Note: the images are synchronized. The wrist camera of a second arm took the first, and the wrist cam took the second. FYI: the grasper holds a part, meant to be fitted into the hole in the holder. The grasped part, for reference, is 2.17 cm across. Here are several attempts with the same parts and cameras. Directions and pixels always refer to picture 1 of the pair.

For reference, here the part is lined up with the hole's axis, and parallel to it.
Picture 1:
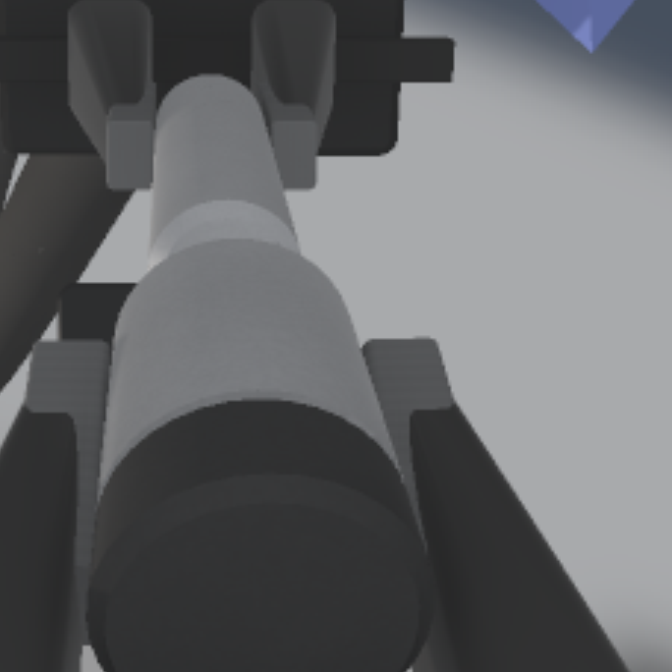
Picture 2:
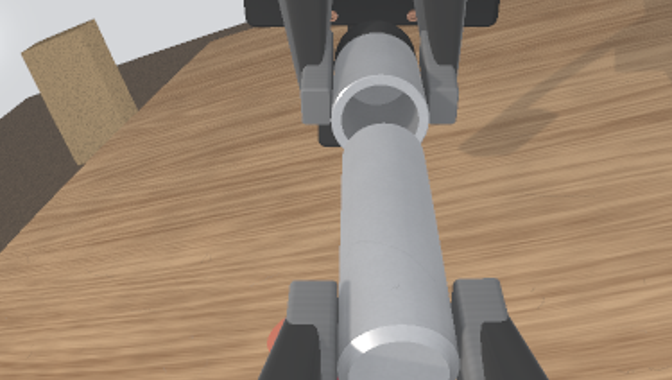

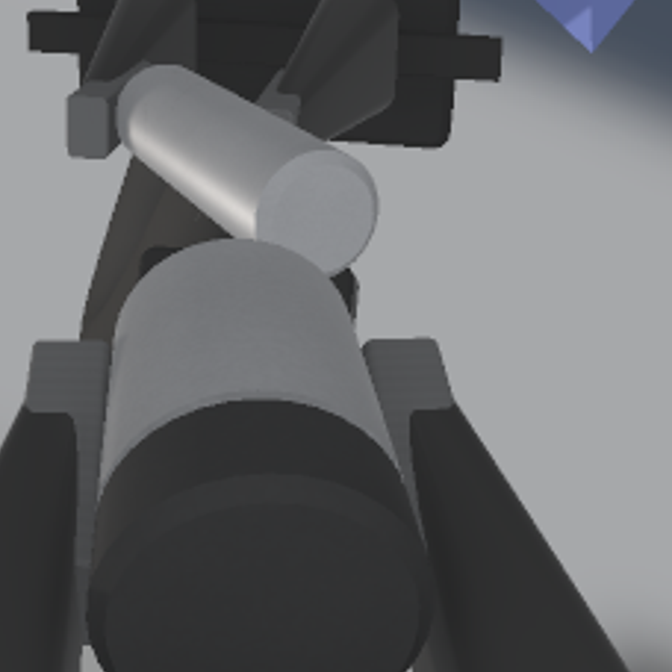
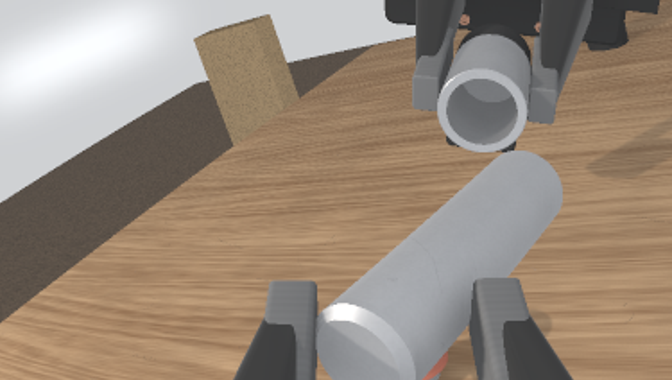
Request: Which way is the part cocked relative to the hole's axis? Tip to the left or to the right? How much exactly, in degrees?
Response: right, 19 deg

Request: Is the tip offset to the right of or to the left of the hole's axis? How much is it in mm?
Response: right, 16 mm
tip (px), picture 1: (323, 220)

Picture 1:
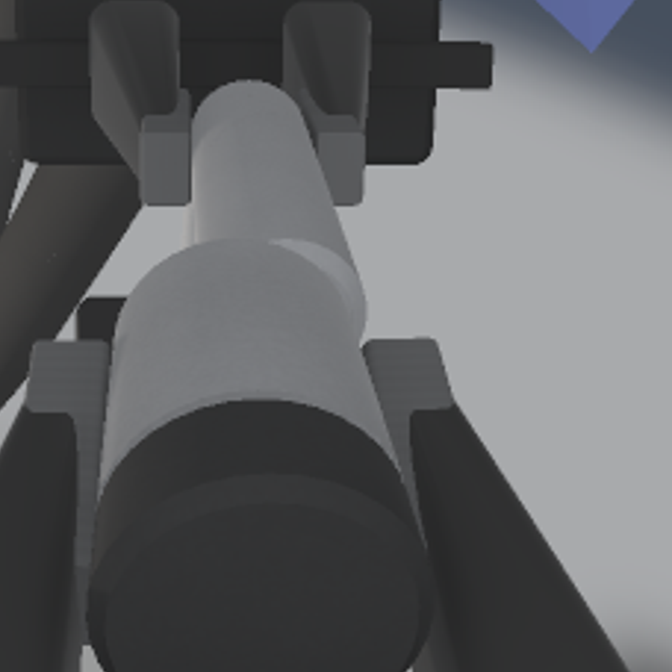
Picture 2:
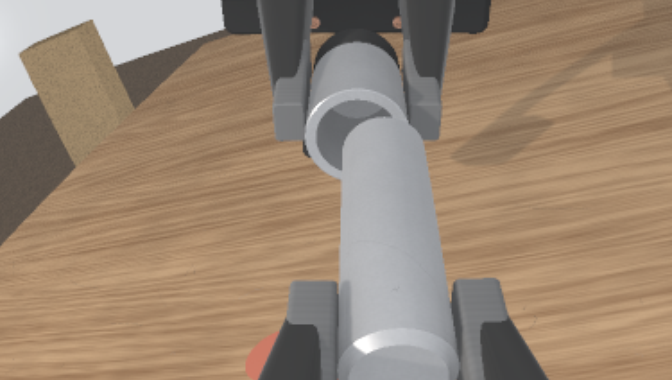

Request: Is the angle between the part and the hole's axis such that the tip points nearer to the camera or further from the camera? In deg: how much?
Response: further, 2 deg

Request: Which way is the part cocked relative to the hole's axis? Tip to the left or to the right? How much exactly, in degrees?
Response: 0 deg

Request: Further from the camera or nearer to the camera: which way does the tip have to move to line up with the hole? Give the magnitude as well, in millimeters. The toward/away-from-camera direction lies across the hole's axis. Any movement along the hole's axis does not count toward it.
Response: nearer, 1 mm

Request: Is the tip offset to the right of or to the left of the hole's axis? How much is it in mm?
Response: right, 7 mm
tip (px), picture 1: (284, 324)

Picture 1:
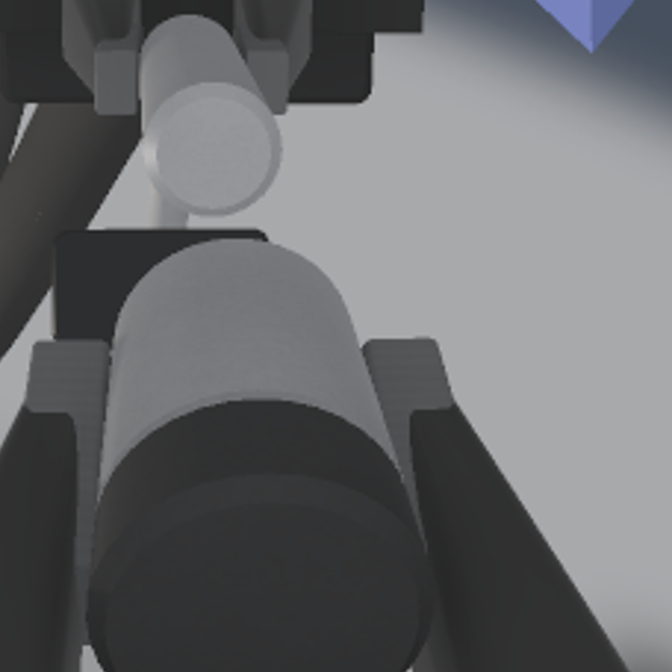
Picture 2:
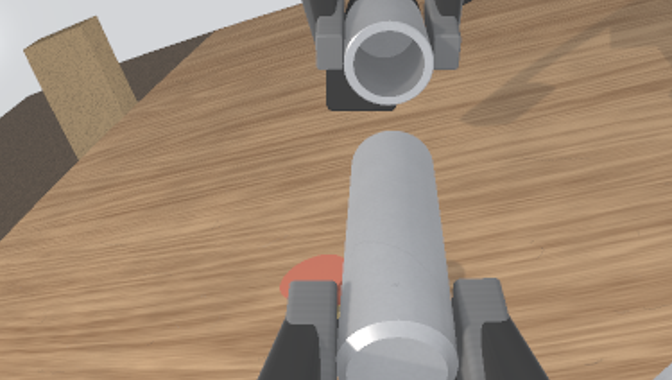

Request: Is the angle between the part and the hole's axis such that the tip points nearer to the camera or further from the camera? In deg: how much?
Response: nearer, 2 deg

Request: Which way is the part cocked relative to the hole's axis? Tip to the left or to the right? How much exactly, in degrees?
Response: right, 2 deg

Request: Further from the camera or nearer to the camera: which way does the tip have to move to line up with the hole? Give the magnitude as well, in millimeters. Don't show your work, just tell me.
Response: further, 11 mm
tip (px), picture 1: (213, 153)

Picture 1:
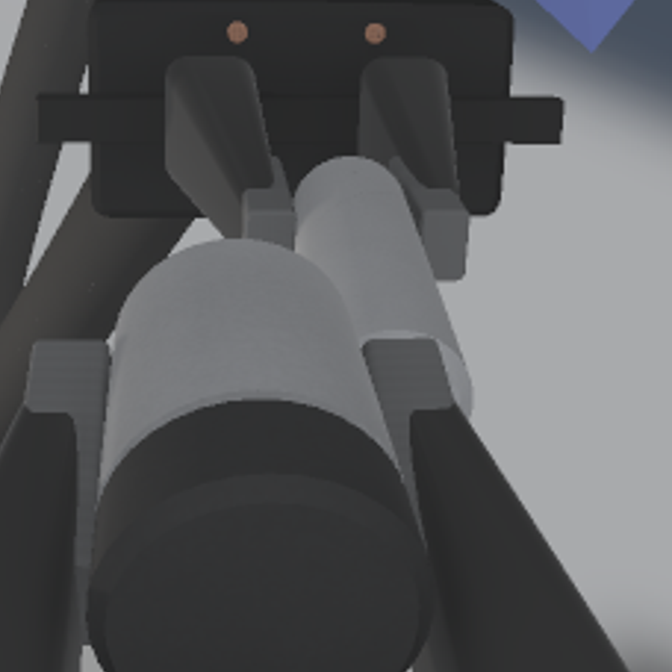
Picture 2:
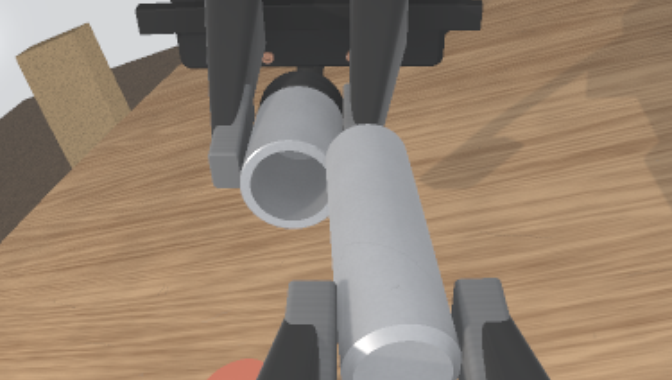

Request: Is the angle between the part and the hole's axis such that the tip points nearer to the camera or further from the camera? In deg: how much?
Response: nearer, 1 deg

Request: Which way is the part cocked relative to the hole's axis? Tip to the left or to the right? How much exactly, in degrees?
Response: left, 4 deg

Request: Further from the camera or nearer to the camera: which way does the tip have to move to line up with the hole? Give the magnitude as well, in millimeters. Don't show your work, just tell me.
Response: nearer, 16 mm

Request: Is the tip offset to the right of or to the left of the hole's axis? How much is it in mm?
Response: right, 17 mm
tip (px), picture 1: (392, 412)
